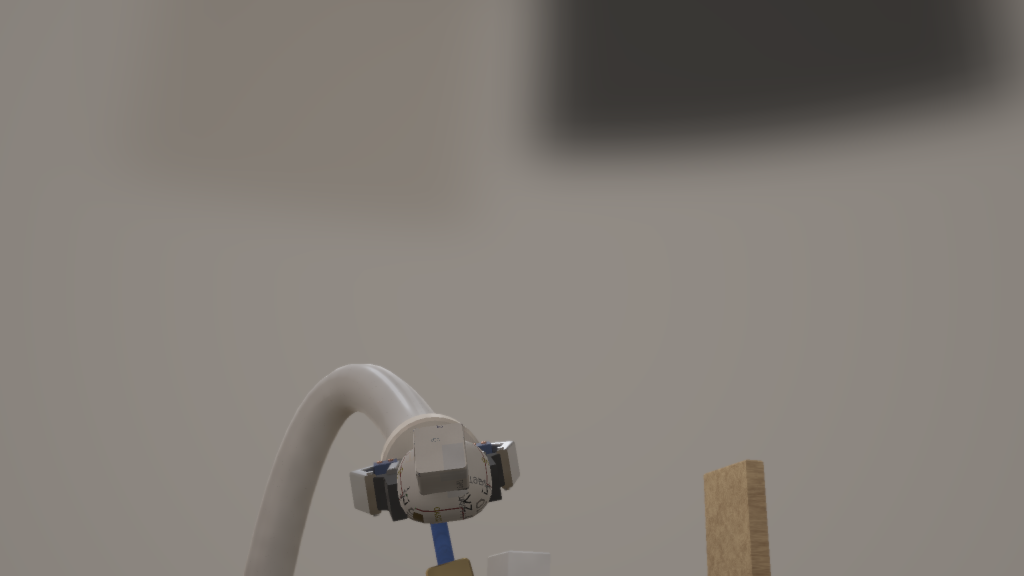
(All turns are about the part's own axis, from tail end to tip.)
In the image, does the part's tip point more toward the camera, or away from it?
toward

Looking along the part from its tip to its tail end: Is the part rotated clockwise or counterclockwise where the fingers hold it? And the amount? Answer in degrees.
5° clockwise

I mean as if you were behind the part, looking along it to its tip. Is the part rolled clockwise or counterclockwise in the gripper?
counterclockwise
